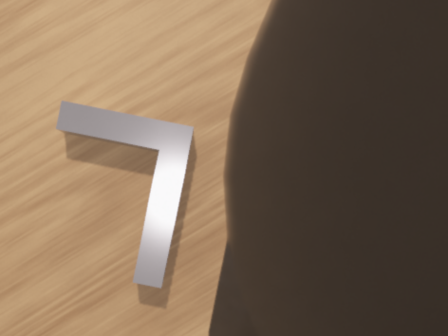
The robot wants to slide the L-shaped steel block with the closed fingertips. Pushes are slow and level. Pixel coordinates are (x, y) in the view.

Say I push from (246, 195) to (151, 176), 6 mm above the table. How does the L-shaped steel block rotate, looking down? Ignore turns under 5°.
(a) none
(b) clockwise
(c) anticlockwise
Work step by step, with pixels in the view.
In the view, it goes mostly left.
The center of mass is at (144, 174).
The push's line passes through the center of mass.
Pushing left, through the center of mass, slides it with almost no turn.
Answer: a
